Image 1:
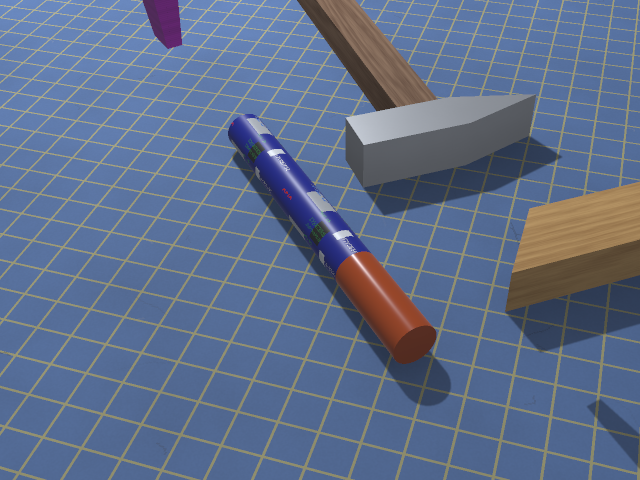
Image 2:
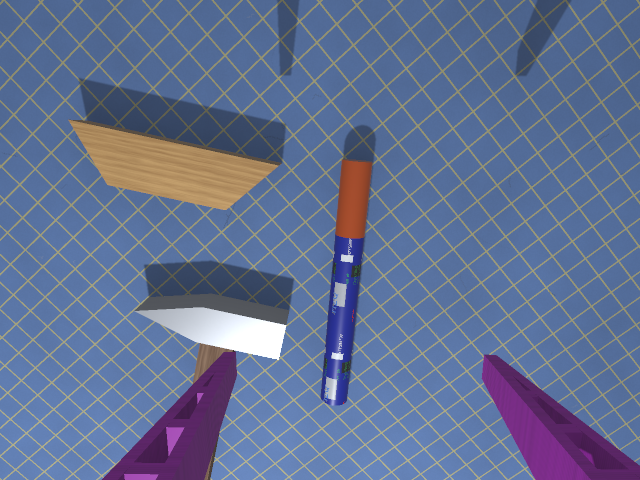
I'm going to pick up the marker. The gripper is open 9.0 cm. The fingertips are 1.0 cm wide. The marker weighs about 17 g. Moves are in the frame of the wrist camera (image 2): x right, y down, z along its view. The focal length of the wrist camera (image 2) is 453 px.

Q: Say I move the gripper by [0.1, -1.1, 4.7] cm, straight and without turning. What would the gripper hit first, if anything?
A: Nothing

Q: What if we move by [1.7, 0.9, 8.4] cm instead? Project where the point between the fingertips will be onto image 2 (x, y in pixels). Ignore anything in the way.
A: [377, 339]

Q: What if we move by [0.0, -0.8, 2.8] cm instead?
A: [353, 328]

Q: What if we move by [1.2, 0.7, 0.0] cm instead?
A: [390, 384]

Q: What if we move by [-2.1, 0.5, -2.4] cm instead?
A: [297, 402]
